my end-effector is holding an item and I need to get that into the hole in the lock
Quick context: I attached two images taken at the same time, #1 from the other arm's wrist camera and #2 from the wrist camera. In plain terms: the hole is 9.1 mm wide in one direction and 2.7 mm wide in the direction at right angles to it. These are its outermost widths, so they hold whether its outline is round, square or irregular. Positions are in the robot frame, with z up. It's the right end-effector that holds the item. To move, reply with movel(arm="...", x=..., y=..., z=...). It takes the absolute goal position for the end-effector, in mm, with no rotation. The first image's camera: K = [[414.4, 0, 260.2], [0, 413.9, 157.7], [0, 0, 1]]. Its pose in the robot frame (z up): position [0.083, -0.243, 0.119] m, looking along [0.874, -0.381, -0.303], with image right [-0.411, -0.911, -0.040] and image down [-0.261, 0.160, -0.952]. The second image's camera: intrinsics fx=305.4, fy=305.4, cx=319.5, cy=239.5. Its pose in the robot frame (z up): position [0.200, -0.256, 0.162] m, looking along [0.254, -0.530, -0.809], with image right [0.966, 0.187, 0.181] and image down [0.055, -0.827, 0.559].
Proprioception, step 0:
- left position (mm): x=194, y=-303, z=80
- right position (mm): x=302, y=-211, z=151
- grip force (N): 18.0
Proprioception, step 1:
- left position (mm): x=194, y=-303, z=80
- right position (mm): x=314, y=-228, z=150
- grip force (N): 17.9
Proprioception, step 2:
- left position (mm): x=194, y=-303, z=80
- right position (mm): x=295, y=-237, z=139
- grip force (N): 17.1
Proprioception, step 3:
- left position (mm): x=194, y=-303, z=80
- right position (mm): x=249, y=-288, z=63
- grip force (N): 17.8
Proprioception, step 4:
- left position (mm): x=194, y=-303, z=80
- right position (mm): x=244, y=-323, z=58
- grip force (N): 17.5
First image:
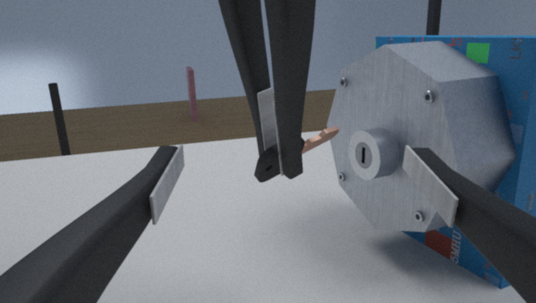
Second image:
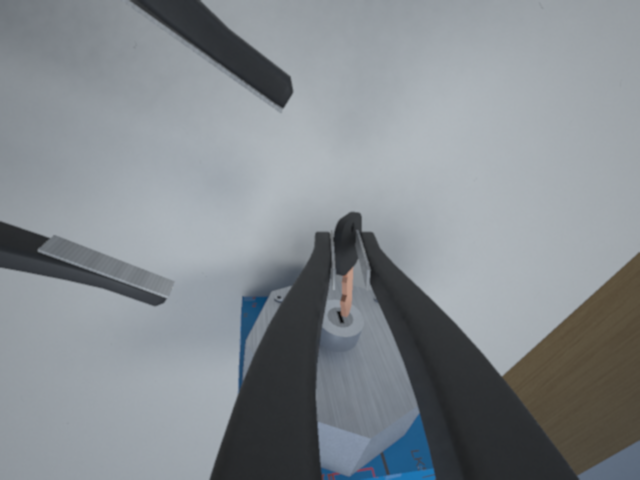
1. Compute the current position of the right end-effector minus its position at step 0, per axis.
x=-58, y=-112, z=-93
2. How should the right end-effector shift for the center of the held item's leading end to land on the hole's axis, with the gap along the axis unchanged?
movel(arm="right", x=252, y=-323, z=39)
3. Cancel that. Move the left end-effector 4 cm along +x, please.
movel(arm="left", x=234, y=-303, z=80)
